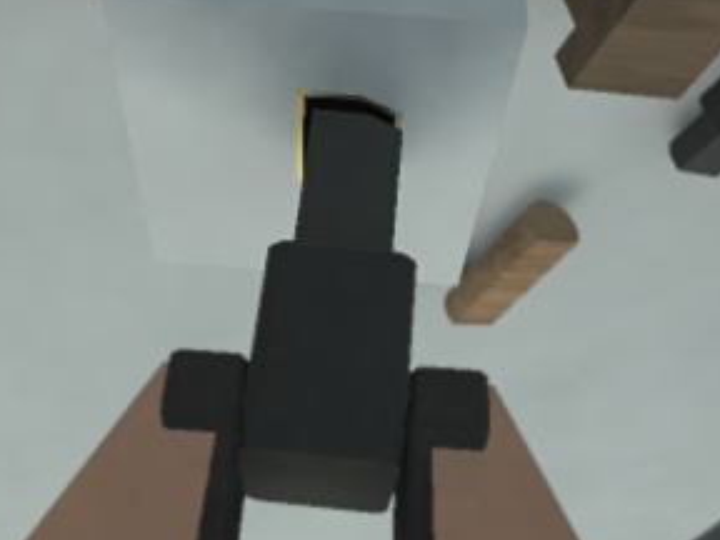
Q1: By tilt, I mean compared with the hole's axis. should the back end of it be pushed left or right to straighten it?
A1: right
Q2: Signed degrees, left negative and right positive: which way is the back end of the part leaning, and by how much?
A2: -2°
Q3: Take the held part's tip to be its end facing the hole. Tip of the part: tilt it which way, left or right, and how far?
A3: 2° to the left
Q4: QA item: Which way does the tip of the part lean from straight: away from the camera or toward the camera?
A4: The tip leans 4° toward the camera.
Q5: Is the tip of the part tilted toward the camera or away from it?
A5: toward
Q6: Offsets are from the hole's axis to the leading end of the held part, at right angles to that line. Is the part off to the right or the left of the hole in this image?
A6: The right
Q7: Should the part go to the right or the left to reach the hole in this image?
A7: The left
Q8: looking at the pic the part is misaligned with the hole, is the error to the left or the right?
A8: to the right
